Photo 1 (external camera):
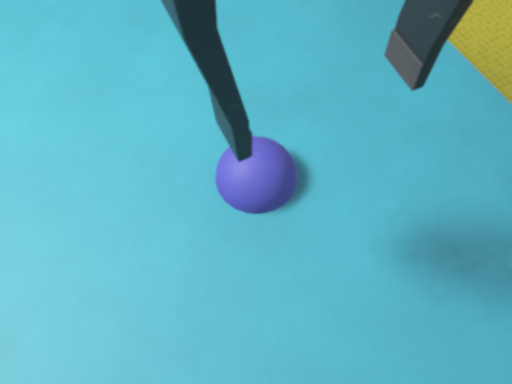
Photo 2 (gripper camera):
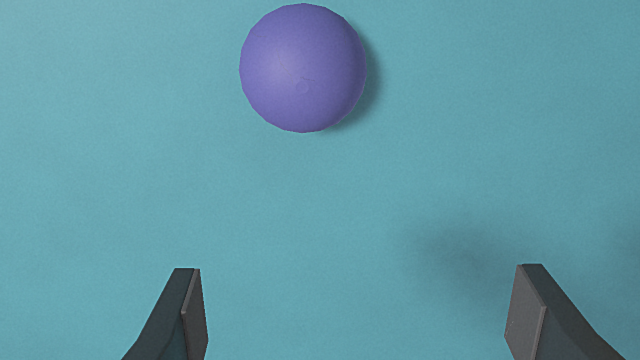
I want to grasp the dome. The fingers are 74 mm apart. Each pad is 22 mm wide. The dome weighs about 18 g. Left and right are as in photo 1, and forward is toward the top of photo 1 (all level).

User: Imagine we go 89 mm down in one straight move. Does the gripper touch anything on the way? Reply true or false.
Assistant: false
